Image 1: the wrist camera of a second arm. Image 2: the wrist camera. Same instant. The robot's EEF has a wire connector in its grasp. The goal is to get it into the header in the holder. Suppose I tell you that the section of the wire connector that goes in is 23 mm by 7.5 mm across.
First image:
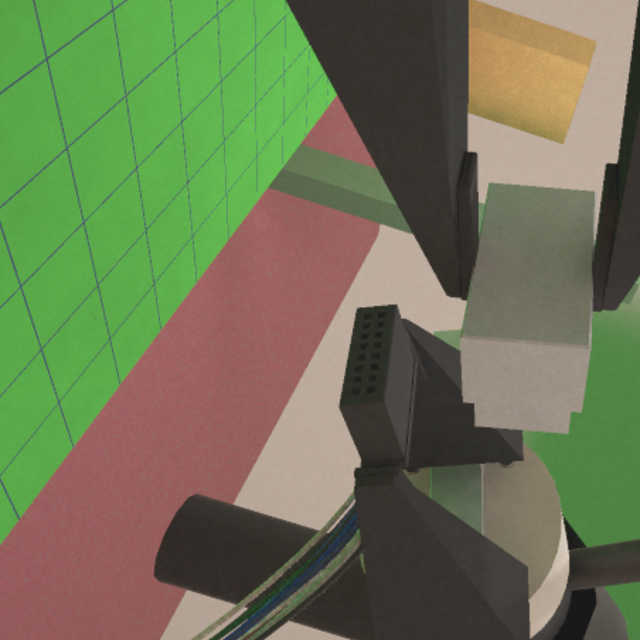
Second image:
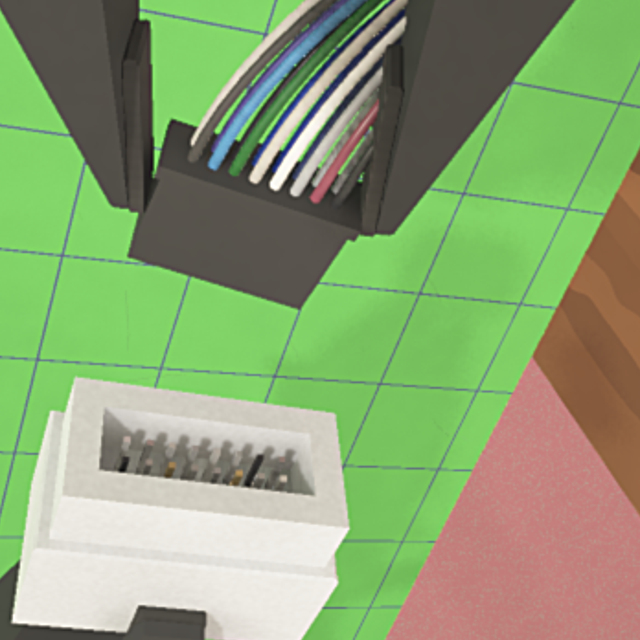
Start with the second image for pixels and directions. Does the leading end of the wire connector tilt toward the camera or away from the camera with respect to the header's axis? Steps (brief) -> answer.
Leading end at (218, 262)
10 mm back along its center line: (243, 215)
If it were straight, that would be at (239, 206)
The difference has a component of 6.3 px toward the camera
At about 5.28 px/mm, that's 6.3 / 5.28 = 1.2 mm
Its back end leans asin(1.2 / 10) = 7° that way, so its leading end points away from the camera
=> away
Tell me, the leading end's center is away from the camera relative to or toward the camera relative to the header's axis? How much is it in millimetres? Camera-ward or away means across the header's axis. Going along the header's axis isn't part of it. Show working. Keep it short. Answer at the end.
The second image: leading end at (218, 262), header at (209, 451)
The first image: leading end at (369, 351), header at (529, 355)
Let g be the gap along the axis, d the offset away from the second image's camera, and s the offset to the right in the second image
s ≈ -7.3 mm
In the second image it looks 21.7 mm out along the axis: 0.61 g + 0.79 d + 0.04 s = 21.7
In the first image it looks -27.6 mm across the axis (right is positive): -0.96 d + 0.26 s = -27.6
Solving: g = 1.4 mm, d = 26.8 mm
=> away, 26.8 mm
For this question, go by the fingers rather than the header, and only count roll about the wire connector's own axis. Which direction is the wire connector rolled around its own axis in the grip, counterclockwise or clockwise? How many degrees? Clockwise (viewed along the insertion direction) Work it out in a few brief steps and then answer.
Across its leading end, its midline runs from (131, 235) to (301, 288)
Square in the fingers, that would run from (131, 237) to (301, 287)
So it's rolled about 1° clockwise
=> clockwise, 1°
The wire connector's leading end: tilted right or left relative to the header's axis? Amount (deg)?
left, 5°
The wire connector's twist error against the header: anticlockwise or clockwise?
The twist error is clockwise.
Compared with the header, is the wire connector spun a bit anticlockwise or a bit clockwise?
clockwise
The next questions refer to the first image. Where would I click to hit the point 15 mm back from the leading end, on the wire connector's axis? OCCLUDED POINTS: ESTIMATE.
(388, 405)
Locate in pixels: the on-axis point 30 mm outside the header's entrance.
(524, 448)
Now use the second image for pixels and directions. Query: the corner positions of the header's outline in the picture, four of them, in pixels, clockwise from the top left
(104, 406), (309, 434), (315, 496), (98, 470)
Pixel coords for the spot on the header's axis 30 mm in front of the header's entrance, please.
(293, 260)
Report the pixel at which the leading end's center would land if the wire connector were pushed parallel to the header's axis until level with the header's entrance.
(215, 270)
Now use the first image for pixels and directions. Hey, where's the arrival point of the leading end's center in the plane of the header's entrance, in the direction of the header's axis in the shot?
(368, 346)
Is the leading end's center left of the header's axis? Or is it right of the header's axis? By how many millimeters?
left, 27.2 mm
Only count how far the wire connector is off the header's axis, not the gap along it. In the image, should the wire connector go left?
No
